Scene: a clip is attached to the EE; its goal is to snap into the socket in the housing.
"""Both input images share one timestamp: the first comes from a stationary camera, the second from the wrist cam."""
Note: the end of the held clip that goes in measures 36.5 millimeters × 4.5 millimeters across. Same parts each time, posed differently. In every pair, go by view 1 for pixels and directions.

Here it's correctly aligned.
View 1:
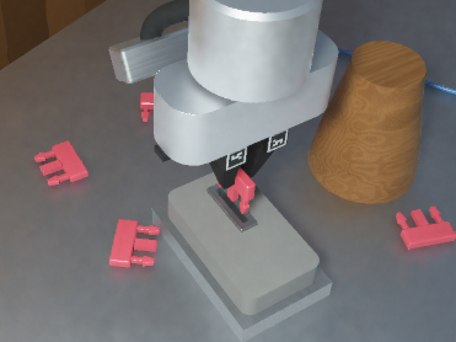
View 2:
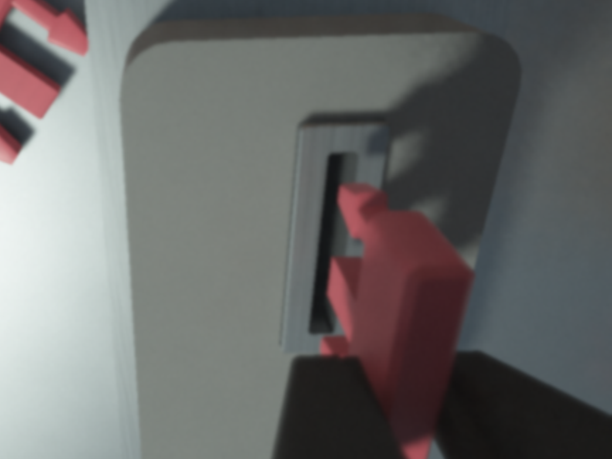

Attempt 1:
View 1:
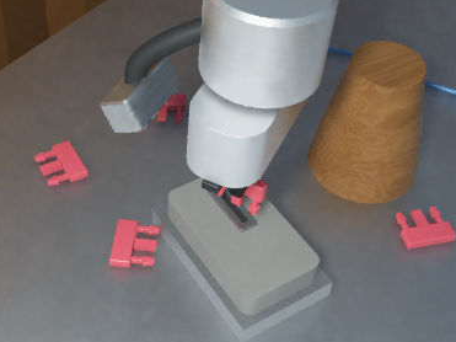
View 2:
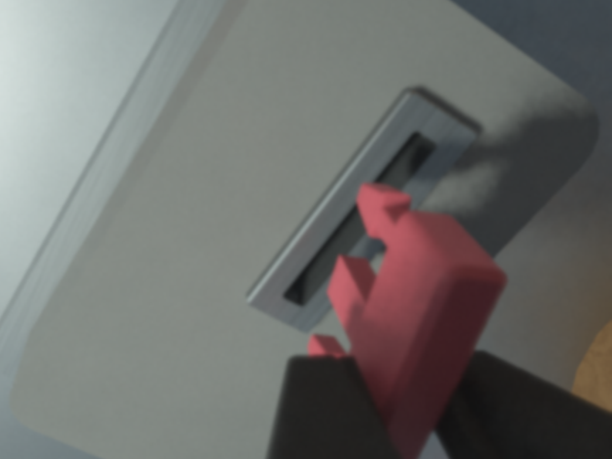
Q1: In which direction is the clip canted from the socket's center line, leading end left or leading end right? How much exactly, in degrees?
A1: 1.2 deg left
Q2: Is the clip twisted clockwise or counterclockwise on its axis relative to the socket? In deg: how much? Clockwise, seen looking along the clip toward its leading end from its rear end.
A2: 21.8 deg counterclockwise
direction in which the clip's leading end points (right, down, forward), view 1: [-0.07, 0.69, 0.72]

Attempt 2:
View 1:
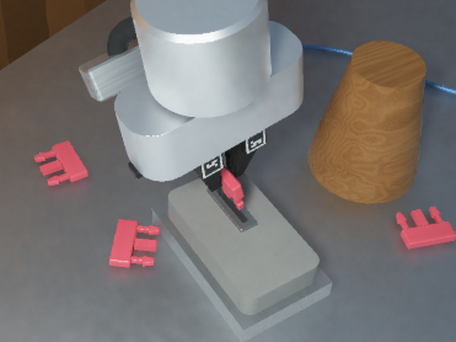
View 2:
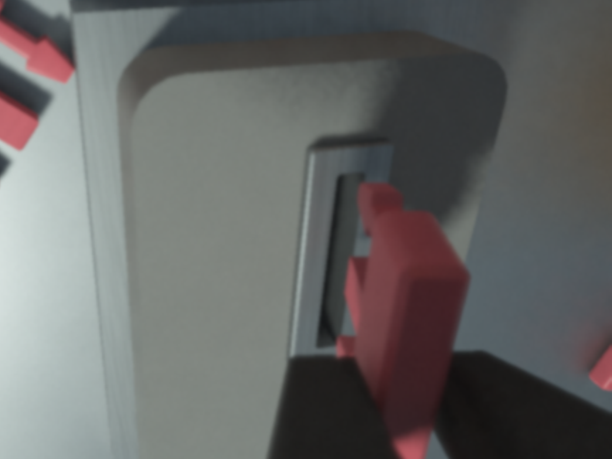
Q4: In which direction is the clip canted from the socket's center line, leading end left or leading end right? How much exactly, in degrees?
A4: 13.4 deg right
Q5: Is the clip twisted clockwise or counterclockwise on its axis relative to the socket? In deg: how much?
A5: 0.0 deg
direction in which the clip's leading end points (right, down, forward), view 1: [0.20, 0.57, 0.80]

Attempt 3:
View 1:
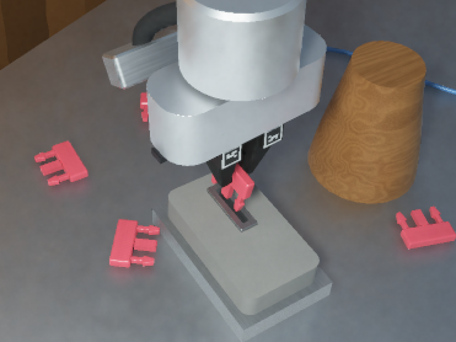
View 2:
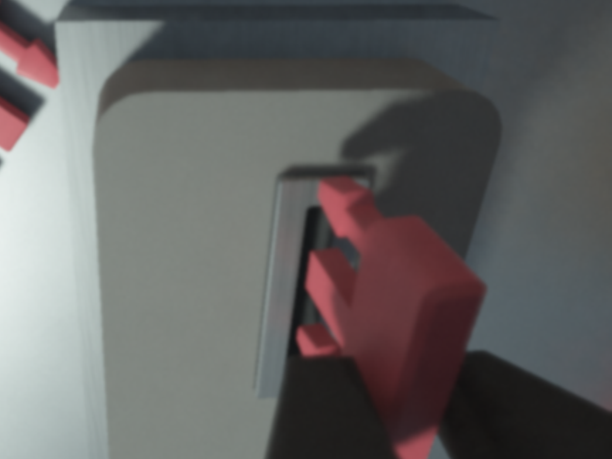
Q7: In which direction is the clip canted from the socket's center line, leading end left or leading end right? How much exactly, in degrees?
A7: 7.9 deg left
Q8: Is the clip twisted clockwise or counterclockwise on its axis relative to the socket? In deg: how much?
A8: 1.8 deg counterclockwise
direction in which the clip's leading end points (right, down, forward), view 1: [-0.19, 0.69, 0.70]
